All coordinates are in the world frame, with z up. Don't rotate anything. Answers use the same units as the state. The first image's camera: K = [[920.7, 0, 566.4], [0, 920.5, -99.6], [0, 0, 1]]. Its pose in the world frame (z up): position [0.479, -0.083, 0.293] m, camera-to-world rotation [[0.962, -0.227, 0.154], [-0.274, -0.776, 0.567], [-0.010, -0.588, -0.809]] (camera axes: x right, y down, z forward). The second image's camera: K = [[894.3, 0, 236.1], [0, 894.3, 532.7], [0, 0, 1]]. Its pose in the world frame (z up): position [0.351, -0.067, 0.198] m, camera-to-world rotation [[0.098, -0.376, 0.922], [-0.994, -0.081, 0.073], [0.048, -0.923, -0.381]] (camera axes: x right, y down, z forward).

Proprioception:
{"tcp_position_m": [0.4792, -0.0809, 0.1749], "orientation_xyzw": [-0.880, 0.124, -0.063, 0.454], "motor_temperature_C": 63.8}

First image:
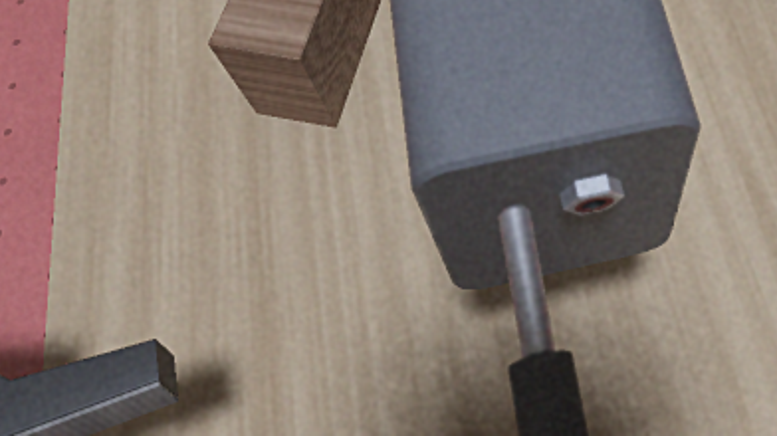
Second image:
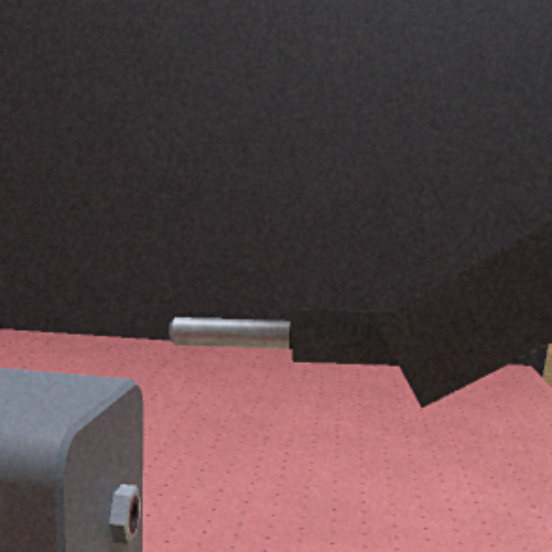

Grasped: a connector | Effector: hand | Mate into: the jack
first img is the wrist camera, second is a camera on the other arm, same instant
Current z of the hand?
0.1749 m
